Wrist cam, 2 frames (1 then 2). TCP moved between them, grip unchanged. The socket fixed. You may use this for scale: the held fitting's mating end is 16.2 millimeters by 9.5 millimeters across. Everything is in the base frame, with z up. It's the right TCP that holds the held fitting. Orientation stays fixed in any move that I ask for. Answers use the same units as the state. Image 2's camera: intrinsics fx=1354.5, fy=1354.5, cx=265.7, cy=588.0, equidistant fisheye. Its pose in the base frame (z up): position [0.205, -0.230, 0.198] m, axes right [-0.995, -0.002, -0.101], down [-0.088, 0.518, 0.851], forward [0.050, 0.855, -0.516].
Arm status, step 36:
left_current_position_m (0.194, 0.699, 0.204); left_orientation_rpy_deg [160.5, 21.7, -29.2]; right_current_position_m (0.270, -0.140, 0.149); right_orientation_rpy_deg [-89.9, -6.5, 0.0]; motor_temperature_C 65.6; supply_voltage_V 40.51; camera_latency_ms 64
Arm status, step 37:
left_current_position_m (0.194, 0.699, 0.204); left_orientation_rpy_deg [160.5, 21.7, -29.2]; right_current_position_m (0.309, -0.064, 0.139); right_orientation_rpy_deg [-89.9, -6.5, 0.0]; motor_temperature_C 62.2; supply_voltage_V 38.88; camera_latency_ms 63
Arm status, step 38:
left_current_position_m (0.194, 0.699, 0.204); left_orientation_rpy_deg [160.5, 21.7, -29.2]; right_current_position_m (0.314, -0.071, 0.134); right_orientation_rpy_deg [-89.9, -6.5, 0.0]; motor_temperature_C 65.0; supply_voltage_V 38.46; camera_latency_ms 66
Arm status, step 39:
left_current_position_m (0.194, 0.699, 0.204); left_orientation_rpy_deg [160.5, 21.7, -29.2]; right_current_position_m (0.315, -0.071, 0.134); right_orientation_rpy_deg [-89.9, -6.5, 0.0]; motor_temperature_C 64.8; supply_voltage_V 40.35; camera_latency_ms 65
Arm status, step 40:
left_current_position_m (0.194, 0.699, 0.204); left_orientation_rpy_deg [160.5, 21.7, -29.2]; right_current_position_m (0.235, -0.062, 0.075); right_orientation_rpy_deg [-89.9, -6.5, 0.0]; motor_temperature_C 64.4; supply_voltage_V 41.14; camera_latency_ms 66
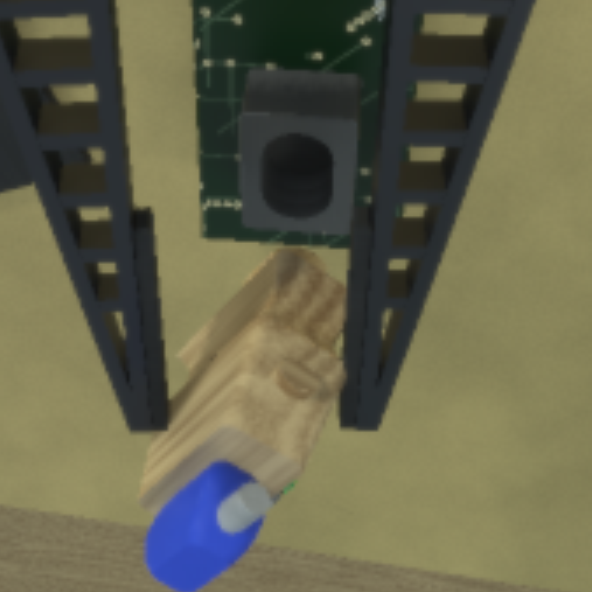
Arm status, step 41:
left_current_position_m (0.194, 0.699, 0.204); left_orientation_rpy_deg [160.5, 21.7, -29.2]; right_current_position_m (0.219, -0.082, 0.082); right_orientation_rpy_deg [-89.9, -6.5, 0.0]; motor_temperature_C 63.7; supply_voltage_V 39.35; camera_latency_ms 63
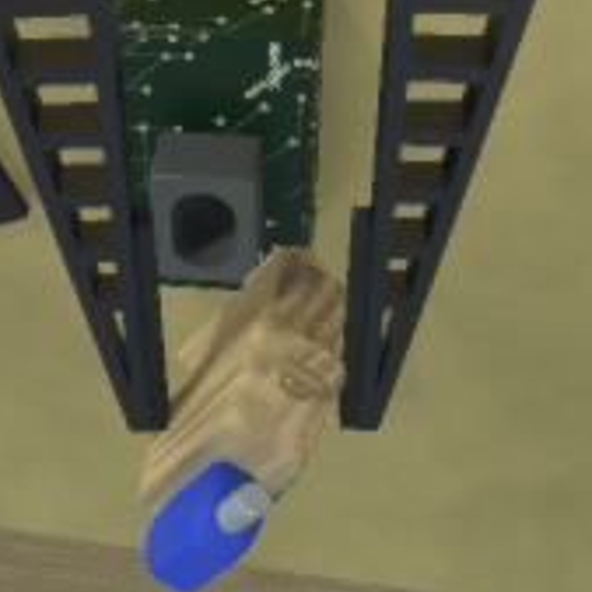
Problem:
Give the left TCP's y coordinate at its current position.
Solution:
0.699 m
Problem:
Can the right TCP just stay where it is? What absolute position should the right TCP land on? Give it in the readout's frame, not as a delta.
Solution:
(0.219, -0.082, 0.082)
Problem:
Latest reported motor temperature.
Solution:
63.7 C
